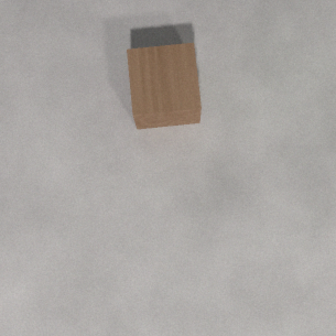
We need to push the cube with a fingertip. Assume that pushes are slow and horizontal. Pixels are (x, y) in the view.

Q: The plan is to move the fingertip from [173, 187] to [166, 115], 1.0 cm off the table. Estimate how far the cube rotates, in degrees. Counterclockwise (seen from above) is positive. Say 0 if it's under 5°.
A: 0
